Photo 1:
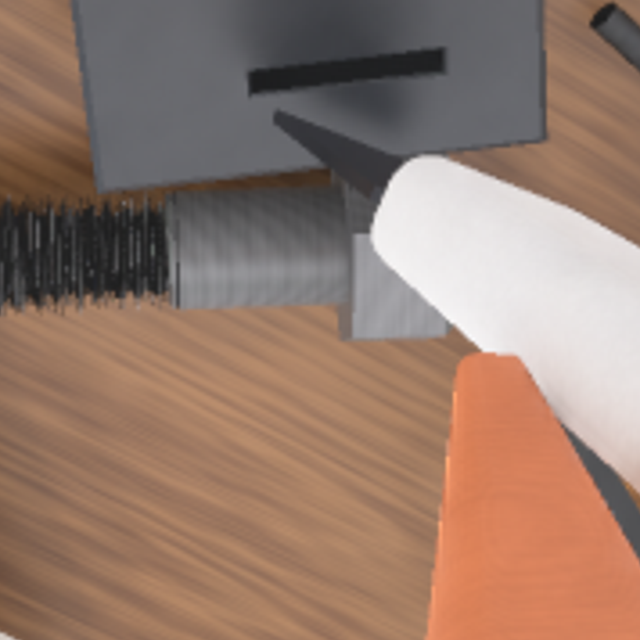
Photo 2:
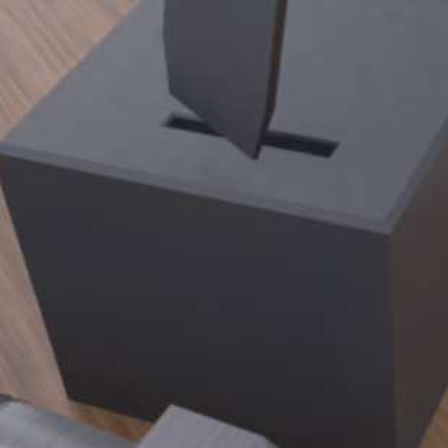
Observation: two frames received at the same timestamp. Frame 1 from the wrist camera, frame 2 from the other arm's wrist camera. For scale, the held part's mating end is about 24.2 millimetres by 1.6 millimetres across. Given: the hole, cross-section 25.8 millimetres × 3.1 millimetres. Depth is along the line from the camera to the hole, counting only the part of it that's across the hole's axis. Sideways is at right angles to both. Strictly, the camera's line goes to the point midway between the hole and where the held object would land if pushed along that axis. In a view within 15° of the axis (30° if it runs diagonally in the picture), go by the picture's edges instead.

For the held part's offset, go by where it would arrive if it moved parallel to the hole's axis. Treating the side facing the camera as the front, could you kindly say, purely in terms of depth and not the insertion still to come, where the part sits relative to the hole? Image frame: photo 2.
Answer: In front of it
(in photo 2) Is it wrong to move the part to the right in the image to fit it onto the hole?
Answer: No
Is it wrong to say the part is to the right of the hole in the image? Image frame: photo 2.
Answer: Yes
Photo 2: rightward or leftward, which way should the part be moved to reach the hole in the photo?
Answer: rightward
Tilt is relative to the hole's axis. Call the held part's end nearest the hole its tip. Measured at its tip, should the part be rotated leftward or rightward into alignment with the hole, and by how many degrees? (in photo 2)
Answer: Rightward, 12°
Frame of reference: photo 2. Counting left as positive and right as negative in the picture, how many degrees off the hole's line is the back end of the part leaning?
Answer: -12°
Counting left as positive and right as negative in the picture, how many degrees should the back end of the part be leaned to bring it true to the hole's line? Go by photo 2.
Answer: 12°
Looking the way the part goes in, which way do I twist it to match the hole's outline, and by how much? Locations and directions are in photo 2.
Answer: Counterclockwise, 30°
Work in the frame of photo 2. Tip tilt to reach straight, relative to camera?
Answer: 5° away from the camera.
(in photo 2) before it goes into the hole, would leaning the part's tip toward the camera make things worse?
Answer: yes
